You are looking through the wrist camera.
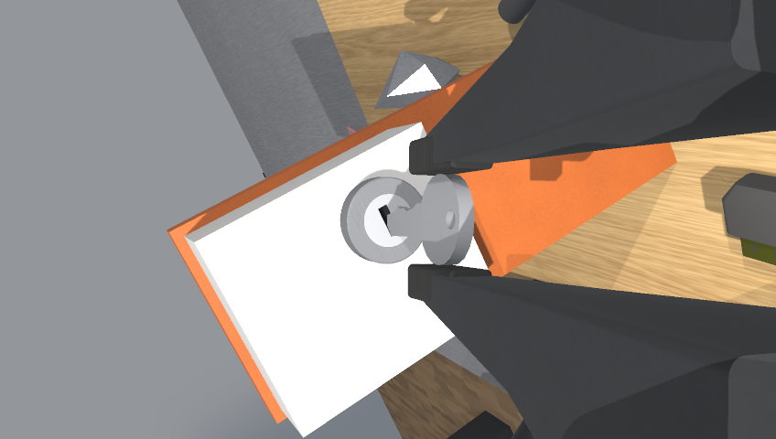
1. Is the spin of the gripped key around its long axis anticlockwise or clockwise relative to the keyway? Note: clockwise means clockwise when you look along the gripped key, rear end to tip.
clockwise
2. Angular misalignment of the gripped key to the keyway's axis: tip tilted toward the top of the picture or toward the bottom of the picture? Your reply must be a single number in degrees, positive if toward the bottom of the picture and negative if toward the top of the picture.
2
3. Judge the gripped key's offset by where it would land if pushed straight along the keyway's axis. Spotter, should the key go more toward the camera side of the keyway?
No
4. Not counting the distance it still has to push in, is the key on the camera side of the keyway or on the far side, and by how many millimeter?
On the camera side, 1.9 mm.
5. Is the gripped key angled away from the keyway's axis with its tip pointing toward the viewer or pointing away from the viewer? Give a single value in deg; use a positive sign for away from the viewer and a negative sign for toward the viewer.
2
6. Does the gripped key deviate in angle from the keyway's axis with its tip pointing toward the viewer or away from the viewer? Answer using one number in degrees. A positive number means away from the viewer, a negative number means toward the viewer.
2
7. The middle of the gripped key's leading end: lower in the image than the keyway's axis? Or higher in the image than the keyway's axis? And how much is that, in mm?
higher, 0.2 mm
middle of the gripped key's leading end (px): (391, 219)
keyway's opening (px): (388, 220)
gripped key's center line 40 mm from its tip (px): (466, 219)
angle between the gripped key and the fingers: 0°
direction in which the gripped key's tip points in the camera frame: [-0.36, 0.00, 0.93]
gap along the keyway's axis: 5.9 mm
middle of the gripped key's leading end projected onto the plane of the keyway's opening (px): (382, 219)
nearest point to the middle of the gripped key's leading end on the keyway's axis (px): (397, 221)
